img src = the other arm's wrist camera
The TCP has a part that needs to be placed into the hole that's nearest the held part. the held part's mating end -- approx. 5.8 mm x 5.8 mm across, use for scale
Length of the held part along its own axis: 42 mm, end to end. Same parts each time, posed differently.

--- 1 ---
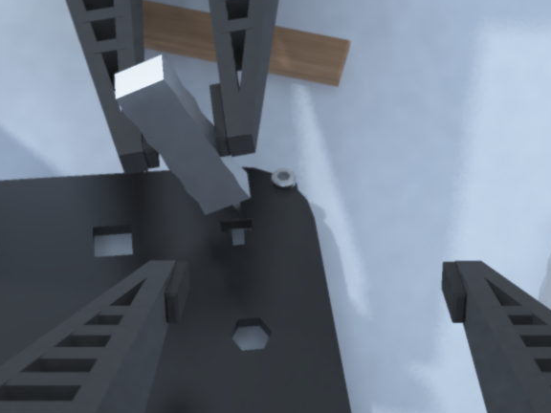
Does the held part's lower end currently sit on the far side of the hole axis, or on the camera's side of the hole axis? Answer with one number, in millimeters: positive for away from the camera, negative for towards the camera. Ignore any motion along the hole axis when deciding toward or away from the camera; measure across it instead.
2
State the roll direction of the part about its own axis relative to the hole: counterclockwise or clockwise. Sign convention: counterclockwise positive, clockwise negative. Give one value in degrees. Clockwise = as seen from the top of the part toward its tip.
0.0
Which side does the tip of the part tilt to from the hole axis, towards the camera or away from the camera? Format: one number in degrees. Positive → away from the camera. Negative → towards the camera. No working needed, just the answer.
2.3
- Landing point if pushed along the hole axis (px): (236, 224)

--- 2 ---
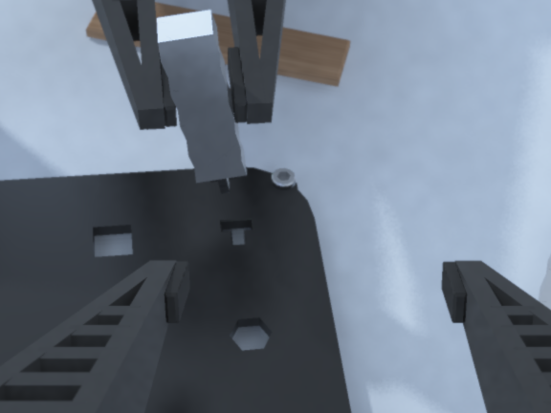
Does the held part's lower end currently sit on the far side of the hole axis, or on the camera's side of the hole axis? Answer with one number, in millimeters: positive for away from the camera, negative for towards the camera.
4
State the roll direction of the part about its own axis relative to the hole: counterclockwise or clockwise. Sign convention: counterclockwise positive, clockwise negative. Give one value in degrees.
-1.4
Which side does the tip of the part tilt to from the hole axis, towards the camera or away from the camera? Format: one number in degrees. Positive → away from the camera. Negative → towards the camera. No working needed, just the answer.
0.7
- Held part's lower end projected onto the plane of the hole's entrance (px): (225, 218)

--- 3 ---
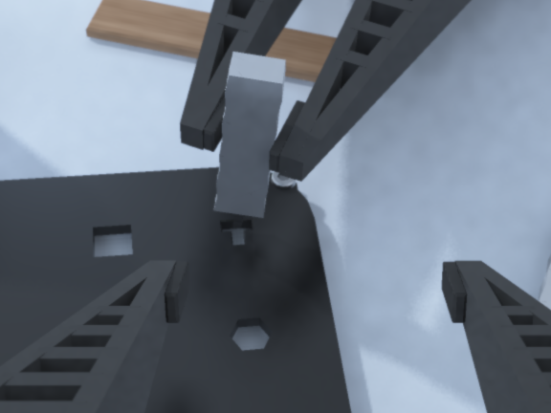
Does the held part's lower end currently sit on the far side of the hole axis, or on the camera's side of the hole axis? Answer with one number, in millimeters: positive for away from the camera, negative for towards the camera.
0
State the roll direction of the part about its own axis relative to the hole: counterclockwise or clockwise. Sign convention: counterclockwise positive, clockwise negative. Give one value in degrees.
-12.2
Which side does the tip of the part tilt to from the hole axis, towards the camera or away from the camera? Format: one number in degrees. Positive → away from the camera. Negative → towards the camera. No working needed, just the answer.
-0.7
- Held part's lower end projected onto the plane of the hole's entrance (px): (238, 231)

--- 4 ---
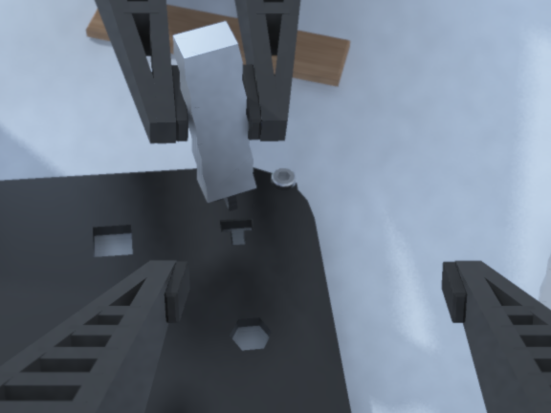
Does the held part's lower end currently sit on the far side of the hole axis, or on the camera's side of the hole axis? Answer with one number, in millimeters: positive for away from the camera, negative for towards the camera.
-1
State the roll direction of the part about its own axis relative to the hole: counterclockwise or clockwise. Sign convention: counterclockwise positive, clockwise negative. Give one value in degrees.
13.2
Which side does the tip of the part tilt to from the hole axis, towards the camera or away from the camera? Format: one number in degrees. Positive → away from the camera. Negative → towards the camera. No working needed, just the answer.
-0.5
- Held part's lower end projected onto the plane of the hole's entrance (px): (229, 236)

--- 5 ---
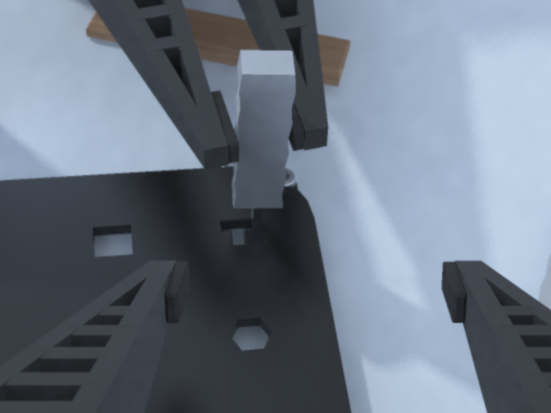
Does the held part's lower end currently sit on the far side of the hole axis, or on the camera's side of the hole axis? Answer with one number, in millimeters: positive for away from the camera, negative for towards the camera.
3
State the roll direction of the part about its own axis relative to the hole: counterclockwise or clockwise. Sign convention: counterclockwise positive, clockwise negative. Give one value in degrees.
-2.9
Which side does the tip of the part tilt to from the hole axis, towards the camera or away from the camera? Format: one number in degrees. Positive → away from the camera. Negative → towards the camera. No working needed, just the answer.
-0.3
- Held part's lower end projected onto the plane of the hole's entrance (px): (255, 222)
